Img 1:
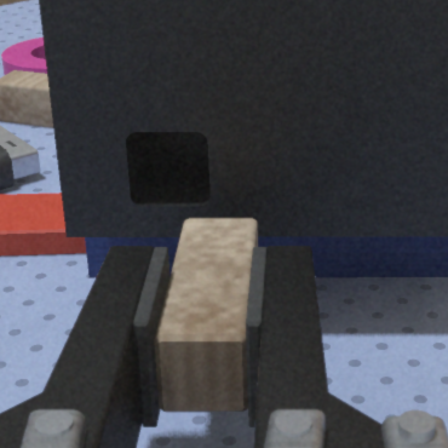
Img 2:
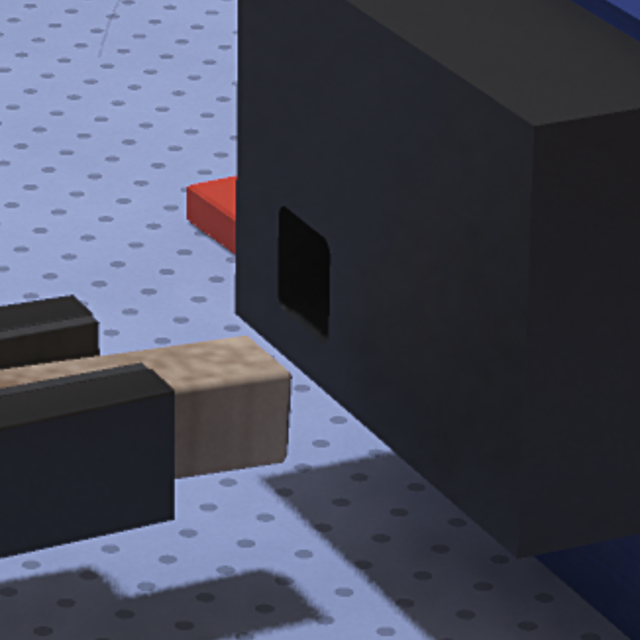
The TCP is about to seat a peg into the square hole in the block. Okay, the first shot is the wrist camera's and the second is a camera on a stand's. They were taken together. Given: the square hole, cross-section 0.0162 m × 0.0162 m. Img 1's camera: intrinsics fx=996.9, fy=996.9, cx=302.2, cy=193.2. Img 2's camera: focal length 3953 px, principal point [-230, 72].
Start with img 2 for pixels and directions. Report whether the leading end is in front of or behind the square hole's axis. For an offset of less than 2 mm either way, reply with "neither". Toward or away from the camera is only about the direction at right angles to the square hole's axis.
In front
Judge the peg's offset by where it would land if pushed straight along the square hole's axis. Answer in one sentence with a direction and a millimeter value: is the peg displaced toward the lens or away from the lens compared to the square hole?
It is displaced 4 mm toward the lens.
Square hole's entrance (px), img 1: [168, 169]
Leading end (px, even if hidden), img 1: [221, 249]
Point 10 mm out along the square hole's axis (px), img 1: [162, 191]
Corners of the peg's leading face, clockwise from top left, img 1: [188, 220], [253, 220], [254, 278], [191, 278]
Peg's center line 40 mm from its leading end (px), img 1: [204, 360]
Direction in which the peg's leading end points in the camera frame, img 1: [-0.01, -0.39, 0.92]
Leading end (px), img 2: [269, 398]
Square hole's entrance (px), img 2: [303, 274]
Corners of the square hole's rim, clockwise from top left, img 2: [278, 201], [330, 242], [328, 348], [277, 305]
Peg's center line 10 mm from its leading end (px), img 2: [204, 407]
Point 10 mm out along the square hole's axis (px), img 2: [239, 285]
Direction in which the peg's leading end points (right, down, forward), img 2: [0.94, -0.11, 0.32]
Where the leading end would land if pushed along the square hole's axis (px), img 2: [337, 385]
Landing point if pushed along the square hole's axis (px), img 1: [225, 225]
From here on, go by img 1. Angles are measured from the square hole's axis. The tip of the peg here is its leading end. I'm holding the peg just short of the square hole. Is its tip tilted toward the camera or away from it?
Away from the camera.
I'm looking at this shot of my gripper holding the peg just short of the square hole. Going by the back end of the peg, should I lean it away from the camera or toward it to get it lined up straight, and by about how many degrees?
Away from the camera, 3°
